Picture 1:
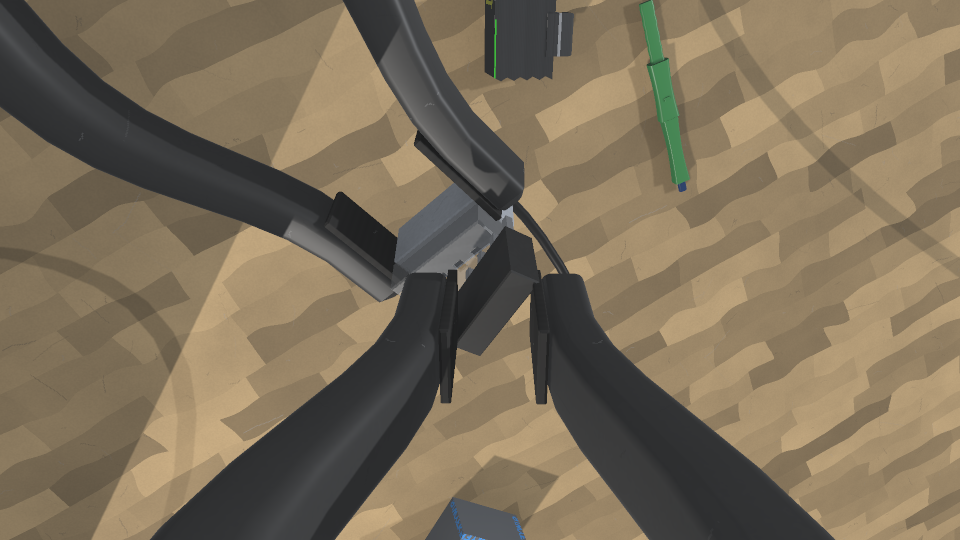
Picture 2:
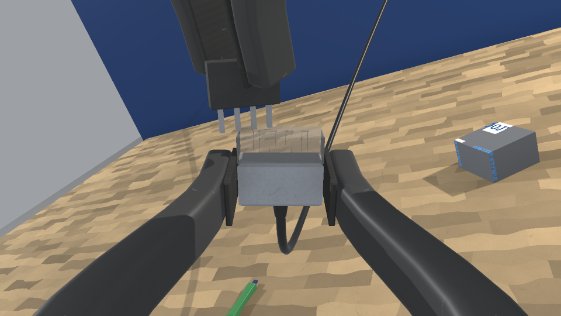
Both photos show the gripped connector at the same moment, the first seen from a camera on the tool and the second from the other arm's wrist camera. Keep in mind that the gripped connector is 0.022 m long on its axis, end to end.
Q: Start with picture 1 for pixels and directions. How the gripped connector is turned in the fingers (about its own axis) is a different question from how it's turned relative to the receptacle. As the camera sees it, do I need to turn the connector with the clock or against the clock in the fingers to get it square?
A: against
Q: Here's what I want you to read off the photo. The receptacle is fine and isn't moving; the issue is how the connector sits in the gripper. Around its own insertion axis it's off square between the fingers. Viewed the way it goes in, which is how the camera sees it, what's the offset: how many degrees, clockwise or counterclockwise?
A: 30.5 degrees clockwise
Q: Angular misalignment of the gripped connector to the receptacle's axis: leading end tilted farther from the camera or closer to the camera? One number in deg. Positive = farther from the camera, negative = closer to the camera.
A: 0.8
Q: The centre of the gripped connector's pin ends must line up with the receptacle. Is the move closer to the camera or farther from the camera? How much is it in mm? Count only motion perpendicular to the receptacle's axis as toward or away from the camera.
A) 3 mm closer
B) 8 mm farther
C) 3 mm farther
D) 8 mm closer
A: B
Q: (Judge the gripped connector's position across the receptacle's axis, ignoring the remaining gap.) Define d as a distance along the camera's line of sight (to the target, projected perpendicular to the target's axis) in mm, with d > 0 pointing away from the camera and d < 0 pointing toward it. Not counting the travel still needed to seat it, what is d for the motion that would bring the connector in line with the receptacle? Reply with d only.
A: 8
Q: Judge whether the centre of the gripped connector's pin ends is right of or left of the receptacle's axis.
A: right
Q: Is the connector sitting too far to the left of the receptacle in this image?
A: No
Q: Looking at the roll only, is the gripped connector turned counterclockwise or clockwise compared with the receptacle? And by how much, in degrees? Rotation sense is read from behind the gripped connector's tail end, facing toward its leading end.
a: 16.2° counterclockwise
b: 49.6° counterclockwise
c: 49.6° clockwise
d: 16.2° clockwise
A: a
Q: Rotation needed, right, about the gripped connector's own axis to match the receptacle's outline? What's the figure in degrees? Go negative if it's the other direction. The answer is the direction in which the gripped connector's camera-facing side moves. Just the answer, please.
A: 16.2
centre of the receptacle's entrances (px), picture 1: [452, 272]
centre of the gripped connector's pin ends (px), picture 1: [488, 245]
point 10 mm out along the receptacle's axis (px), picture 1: [450, 303]
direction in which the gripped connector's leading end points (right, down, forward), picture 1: [-0.05, -0.63, 0.78]
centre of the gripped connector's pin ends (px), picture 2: [246, 129]
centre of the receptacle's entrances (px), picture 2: [280, 131]
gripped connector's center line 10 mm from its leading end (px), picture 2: [244, 98]
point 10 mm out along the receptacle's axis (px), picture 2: [280, 99]
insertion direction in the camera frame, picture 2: [0.00, 0.94, 0.35]
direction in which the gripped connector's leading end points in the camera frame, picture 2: [0.04, 0.94, 0.33]
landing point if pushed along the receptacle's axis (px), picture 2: [246, 131]
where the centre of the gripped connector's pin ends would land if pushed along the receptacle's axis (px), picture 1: [488, 244]
